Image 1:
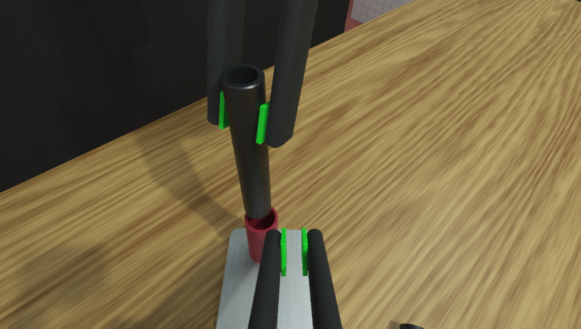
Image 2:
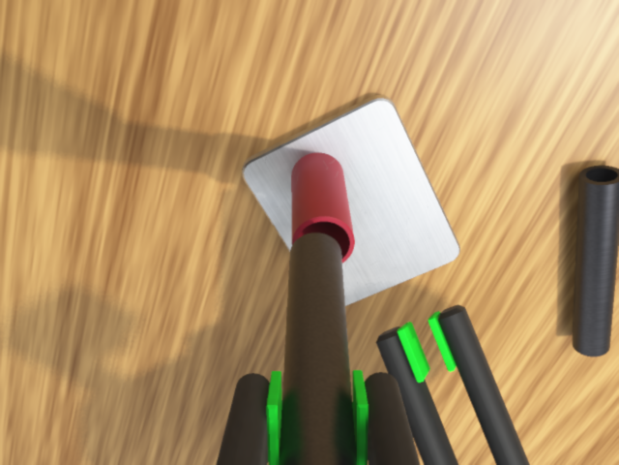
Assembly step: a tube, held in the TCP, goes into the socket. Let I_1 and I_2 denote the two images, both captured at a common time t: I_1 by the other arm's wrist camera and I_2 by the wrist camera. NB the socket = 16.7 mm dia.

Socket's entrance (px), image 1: [261, 217]
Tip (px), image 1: [257, 206]
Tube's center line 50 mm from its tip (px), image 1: [250, 146]
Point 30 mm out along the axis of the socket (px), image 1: [259, 187]
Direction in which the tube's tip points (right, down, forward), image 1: [-0.02, 0.65, 0.76]
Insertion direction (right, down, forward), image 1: [-0.05, 0.64, 0.77]
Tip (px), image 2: [315, 254]
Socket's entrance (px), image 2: [323, 244]
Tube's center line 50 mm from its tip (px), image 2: [316, 373]
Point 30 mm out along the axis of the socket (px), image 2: [328, 303]
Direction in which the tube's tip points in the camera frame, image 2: [0.00, -0.53, 0.85]
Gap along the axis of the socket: 7.6 mm
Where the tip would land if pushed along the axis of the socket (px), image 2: [314, 241]
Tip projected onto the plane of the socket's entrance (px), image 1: [258, 213]
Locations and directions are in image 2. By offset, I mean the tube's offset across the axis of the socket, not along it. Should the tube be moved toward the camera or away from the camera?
away from the camera
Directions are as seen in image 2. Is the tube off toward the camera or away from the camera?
toward the camera
